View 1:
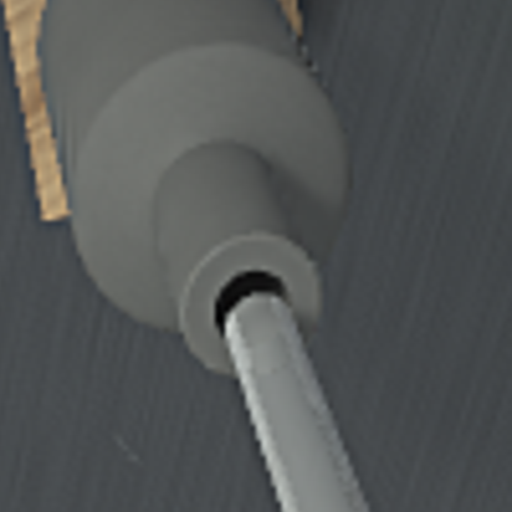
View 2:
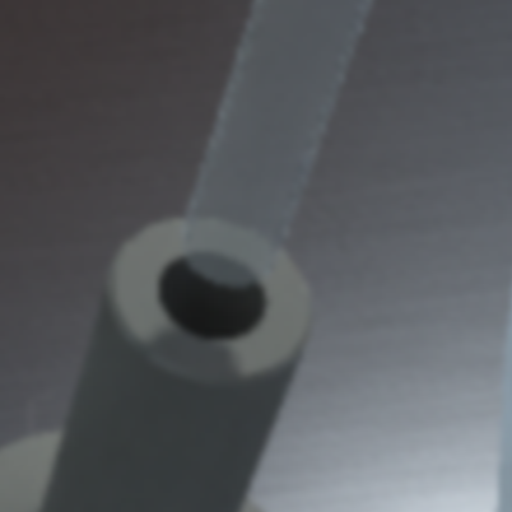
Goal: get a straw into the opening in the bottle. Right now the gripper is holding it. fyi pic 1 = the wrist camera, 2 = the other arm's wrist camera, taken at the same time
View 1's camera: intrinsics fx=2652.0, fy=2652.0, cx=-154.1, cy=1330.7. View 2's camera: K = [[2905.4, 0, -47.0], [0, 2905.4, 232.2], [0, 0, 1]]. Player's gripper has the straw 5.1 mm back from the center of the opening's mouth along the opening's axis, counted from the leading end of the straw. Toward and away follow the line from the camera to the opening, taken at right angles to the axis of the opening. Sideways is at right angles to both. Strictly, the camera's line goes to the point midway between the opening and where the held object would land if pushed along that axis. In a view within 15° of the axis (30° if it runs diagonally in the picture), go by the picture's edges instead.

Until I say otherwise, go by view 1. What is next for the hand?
It's lined up and straight, so guide it straight in.
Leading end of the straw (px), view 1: (258, 327)
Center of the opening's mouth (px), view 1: (252, 309)
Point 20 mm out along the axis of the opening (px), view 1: (279, 384)
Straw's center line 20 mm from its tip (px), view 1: (286, 404)
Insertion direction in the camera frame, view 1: [0.00, -0.63, 0.78]
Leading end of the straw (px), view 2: (228, 246)
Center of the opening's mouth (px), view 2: (212, 295)
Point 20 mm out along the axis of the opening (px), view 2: (282, 90)
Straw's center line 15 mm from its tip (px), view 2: (282, 89)
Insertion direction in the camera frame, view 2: [-0.14, 0.62, 0.77]
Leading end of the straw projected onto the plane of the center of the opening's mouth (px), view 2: (212, 295)
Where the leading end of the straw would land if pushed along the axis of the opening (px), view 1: (252, 309)
